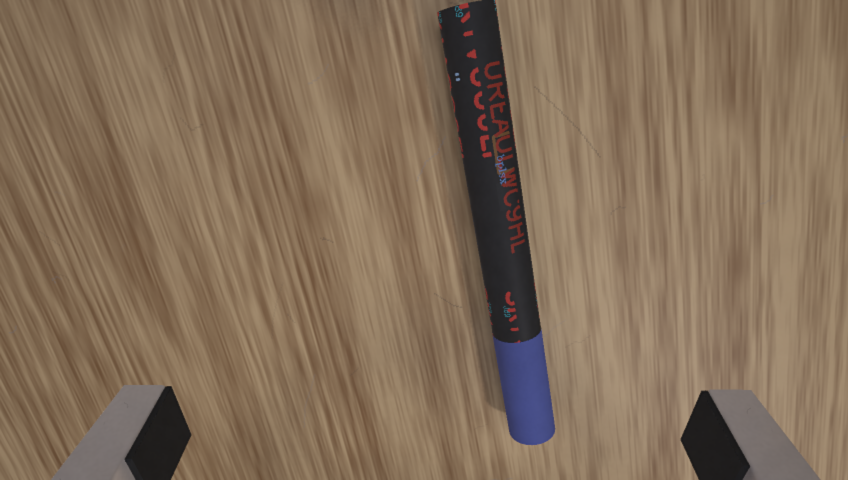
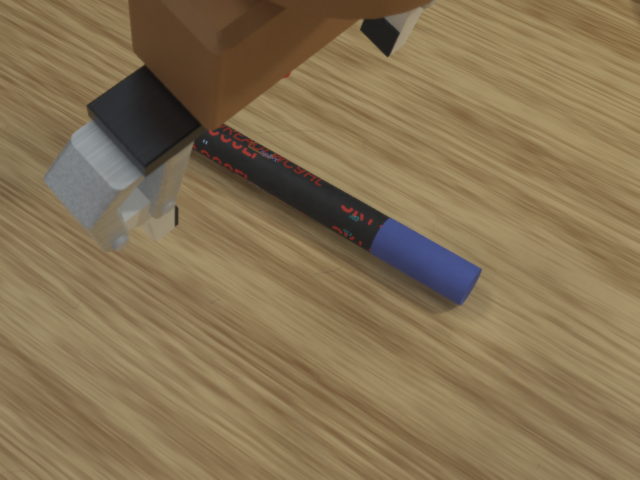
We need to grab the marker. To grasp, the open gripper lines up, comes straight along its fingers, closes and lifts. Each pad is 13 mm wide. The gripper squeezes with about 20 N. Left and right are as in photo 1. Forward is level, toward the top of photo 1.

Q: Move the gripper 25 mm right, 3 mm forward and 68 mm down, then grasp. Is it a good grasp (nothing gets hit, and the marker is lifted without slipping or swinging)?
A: No.
